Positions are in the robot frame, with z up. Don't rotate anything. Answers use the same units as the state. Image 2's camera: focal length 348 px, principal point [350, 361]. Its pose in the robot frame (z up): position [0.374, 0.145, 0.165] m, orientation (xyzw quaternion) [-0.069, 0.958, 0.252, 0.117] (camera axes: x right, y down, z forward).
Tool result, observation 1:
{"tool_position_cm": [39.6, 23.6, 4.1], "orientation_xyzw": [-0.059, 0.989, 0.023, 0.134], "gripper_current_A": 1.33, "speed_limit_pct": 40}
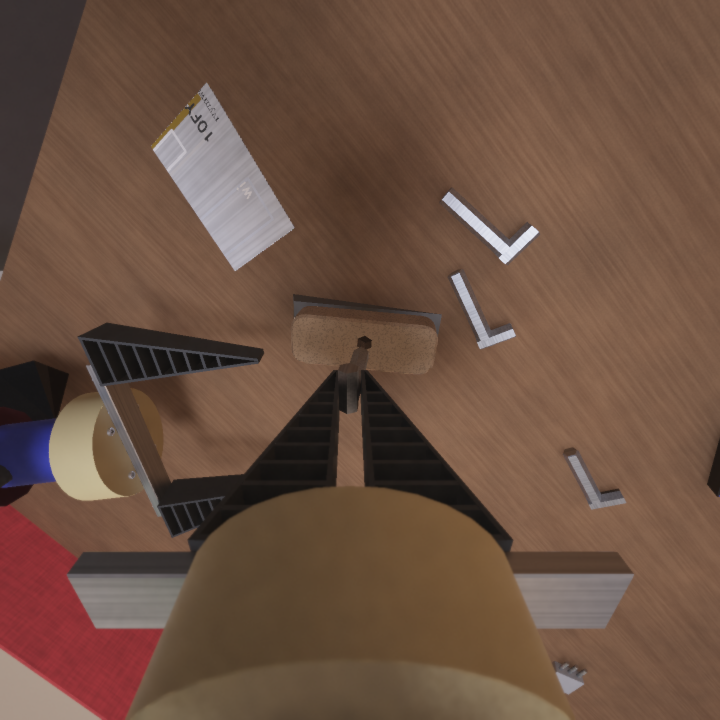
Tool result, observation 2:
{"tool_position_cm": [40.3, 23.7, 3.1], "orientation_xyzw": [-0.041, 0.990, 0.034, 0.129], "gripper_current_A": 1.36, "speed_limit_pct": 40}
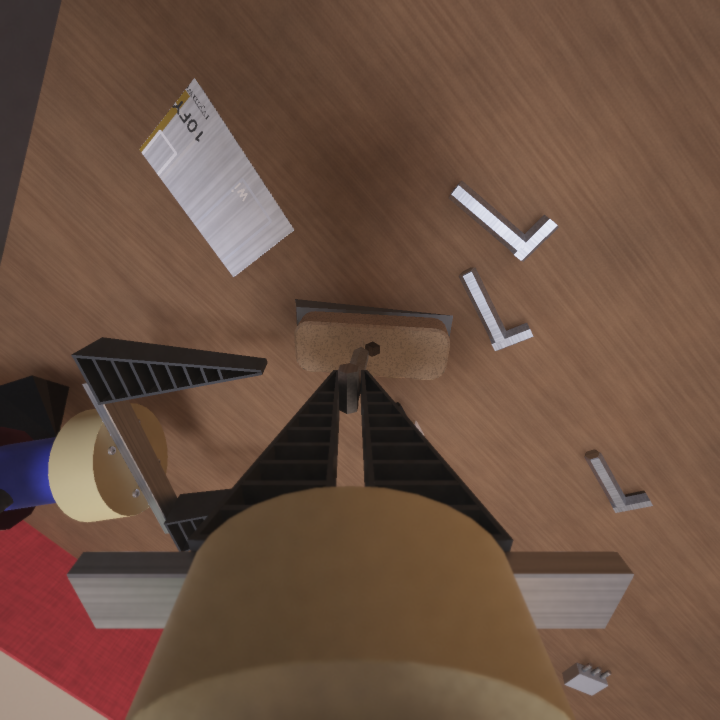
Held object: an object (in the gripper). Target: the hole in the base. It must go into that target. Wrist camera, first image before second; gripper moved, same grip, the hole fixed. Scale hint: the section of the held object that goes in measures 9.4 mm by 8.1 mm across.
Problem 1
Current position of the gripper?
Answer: [40.3, 23.7, 3.1]
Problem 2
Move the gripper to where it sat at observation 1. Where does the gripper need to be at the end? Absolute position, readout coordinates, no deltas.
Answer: [39.6, 23.6, 4.1]
